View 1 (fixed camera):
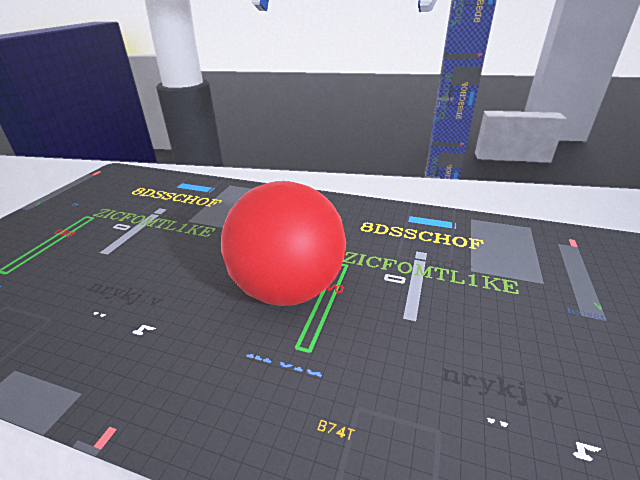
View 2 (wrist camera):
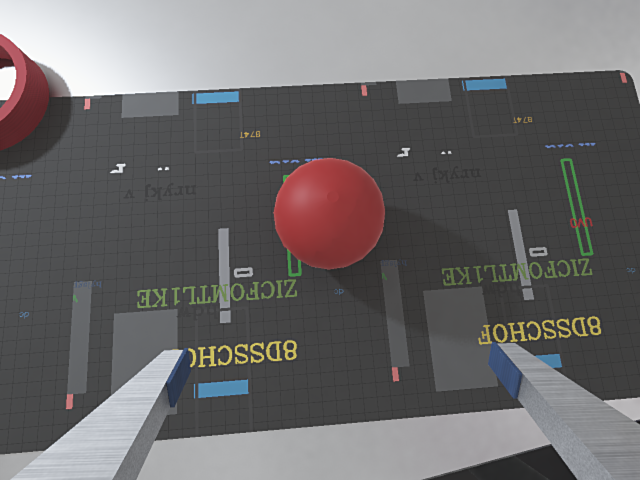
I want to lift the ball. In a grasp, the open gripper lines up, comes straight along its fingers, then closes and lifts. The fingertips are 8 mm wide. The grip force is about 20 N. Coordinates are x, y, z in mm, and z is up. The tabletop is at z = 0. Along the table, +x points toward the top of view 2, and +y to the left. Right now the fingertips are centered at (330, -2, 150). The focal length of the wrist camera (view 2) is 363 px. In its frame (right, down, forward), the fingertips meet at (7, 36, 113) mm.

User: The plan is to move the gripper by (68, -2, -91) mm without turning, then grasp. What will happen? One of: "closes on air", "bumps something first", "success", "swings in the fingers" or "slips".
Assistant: slips

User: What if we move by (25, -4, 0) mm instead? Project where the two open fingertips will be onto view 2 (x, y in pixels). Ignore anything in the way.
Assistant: (208, 277) and (494, 273)
